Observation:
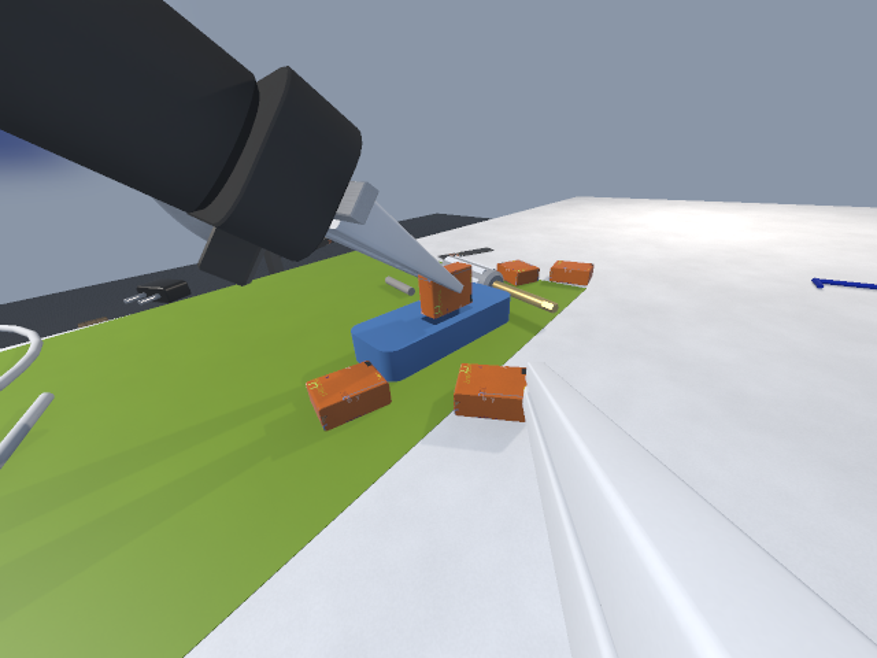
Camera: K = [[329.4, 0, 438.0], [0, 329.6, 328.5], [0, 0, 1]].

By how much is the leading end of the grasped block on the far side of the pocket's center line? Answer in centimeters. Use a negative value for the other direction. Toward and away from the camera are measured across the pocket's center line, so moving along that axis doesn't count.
-0.02
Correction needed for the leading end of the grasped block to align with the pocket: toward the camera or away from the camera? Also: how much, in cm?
Away, 0.02 cm
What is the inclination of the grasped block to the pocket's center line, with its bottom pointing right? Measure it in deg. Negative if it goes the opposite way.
1
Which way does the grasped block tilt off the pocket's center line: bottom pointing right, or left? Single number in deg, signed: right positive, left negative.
1
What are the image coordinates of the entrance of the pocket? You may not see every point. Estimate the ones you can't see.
[447, 312]
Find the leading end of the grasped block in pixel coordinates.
[447, 307]
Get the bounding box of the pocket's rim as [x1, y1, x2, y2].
[419, 302, 473, 325]
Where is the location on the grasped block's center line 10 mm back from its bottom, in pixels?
[446, 293]
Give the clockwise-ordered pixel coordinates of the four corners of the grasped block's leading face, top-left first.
[420, 313], [458, 297], [473, 302], [434, 319]
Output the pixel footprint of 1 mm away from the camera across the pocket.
0.6
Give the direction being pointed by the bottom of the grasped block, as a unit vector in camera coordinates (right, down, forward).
[0.06, 0.89, 0.45]
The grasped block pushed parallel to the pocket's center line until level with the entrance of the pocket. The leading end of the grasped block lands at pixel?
[447, 313]
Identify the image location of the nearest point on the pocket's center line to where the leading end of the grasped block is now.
[447, 307]
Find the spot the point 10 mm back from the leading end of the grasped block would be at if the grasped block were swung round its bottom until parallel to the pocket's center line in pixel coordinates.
[447, 294]
